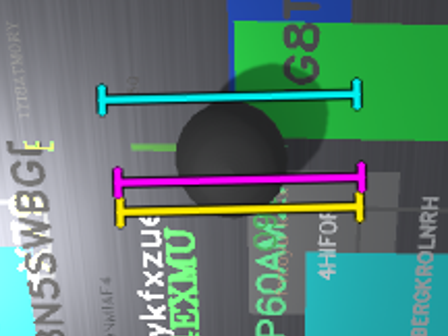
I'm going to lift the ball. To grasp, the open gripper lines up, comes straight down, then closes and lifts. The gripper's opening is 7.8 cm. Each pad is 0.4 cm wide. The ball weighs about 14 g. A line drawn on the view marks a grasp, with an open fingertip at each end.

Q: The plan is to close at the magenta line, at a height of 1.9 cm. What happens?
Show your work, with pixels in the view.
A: Open fingertips: (117, 182) and (361, 177)
Way in: clear.
The fingers overlap it by 1.6 cm from their tips.
Width at the pads: 3.3 cm
Once gripped, the pads press on it about 15° from head-on.
Weight: about 14 g
Center of mass: (231, 160), 0.6 cm horizontally from the middle of where it's gripped
The pads can hold that.
Answer: It's held firmly, and lifts cleanly.
